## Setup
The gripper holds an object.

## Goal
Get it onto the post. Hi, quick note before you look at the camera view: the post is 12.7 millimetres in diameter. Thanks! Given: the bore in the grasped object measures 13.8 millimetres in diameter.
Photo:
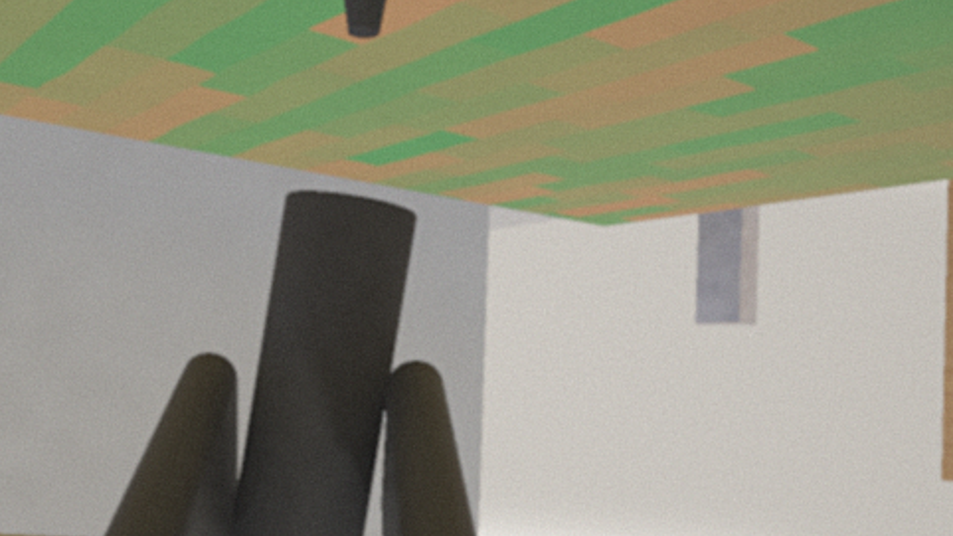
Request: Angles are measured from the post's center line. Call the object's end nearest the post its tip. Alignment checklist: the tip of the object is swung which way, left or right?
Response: right
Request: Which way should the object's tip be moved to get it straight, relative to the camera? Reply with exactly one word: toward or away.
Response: away
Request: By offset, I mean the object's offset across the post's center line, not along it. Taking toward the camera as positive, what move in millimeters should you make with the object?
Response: 6.7 mm
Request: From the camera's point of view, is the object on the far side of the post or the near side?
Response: The far side
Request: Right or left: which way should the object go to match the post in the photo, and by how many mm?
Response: Right, 0.7 mm
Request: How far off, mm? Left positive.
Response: 0.7 mm
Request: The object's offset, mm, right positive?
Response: -0.7 mm
